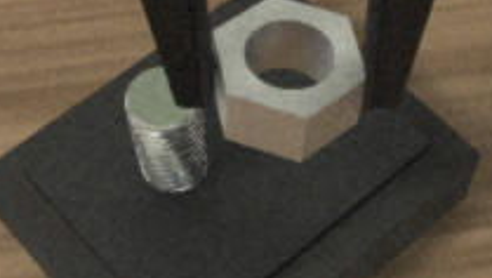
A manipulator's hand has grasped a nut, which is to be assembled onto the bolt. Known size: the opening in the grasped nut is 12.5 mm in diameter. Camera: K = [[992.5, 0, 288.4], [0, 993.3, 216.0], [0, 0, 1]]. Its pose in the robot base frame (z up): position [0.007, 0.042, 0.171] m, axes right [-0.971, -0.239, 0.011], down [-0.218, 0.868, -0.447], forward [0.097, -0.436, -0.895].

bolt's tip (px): (162, 96)
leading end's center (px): (283, 101)
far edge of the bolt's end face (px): (160, 65)
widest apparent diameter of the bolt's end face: 74 px
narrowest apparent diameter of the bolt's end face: 62 px
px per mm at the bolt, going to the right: 6.5
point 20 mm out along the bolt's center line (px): (147, 15)
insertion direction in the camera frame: [-0.01, 0.45, 0.89]
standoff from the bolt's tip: 8.7 mm
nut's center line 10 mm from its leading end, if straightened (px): (284, 60)
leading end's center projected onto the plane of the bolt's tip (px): (283, 132)
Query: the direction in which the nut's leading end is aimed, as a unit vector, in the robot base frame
[0.05, 0.11, -0.99]
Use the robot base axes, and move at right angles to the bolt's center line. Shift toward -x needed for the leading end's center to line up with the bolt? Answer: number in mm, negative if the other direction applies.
-19.8
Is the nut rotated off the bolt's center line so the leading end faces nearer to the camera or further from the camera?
nearer
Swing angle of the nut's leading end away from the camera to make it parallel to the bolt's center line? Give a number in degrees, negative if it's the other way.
+5.1
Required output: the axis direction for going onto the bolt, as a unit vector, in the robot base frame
[0.00, 0.00, -1.00]
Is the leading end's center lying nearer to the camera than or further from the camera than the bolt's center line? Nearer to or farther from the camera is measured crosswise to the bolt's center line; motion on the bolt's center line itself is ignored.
nearer
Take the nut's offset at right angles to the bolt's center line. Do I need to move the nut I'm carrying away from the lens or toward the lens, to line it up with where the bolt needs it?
I need to move it away from the lens.
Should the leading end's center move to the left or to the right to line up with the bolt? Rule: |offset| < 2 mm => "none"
left
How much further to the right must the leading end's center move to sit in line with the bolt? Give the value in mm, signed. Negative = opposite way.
-18.0
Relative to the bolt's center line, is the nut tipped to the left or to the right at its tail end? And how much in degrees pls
right, 4.8 degrees
